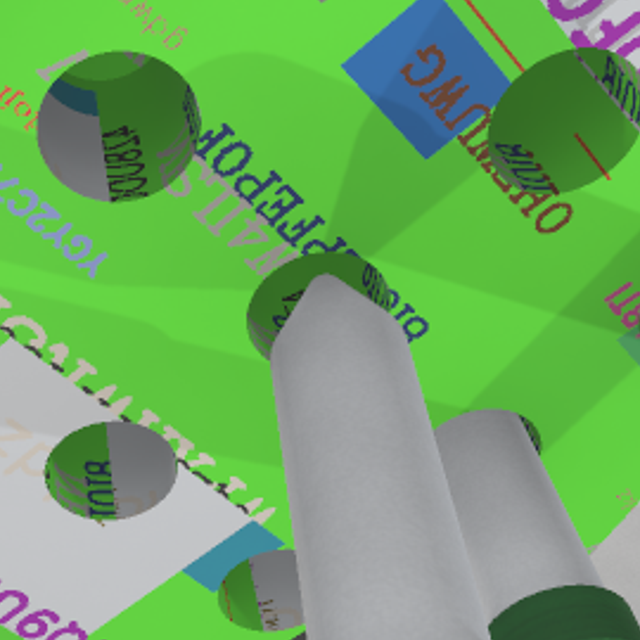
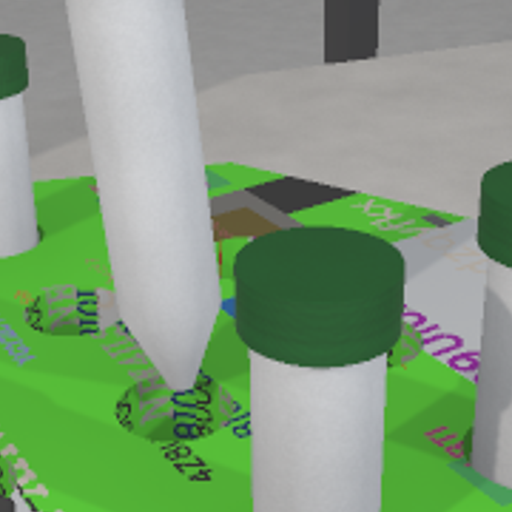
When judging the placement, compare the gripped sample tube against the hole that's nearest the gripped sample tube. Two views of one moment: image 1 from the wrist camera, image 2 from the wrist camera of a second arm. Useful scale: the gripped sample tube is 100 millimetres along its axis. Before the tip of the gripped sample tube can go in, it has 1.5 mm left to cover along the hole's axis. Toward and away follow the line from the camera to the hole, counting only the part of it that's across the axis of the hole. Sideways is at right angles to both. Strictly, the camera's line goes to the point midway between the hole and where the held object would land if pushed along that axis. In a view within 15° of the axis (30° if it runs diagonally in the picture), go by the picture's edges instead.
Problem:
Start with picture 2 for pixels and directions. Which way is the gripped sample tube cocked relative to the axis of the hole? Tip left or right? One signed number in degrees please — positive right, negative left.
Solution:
5

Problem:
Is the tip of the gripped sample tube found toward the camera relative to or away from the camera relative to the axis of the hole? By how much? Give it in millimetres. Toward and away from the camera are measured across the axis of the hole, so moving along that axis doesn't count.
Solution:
away, 6.2 mm

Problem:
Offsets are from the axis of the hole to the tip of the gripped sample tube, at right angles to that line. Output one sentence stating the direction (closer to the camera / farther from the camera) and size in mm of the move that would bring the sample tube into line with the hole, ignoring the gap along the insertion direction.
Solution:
Move it 6.2 mm closer to the camera.

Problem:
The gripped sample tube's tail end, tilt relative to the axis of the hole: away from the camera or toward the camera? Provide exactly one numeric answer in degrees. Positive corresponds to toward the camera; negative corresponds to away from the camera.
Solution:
-1
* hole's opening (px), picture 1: (318, 313)
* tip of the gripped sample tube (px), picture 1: (324, 287)
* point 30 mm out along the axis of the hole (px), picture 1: (356, 425)
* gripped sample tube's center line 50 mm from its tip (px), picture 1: (366, 490)
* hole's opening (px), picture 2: (174, 406)
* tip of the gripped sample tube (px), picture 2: (181, 384)
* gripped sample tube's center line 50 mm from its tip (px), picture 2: (149, 169)
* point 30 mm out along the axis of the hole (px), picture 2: (167, 282)
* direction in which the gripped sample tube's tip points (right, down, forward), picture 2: [0.16, 0.90, 0.41]
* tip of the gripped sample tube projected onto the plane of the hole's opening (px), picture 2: (182, 390)
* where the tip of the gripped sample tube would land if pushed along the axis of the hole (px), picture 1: (322, 282)

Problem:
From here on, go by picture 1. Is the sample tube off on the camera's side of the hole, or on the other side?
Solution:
the camera's side

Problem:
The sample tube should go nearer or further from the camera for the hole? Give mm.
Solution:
Further, 6.0 mm.
